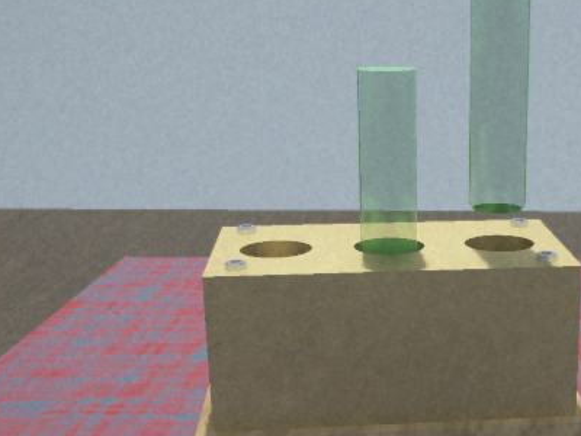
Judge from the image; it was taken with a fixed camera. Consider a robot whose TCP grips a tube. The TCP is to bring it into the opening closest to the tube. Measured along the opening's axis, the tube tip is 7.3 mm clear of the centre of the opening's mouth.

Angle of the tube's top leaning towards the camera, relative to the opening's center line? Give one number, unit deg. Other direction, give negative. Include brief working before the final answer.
If it were straight, the tube would be seen about 78° from end-on
It's seen about 78° from end-on
Its top leans 78 - 78 = 0°
Answer: 0
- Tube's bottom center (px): [496, 208]
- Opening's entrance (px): [499, 243]
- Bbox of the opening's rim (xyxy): [464, 234, 534, 251]
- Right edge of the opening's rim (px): [534, 243]
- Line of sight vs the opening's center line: 76°
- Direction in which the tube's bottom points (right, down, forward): [0.00, 0.96, 0.30]
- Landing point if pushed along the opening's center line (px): [496, 244]
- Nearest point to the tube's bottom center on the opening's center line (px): [499, 207]
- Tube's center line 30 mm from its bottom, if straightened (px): [499, 52]
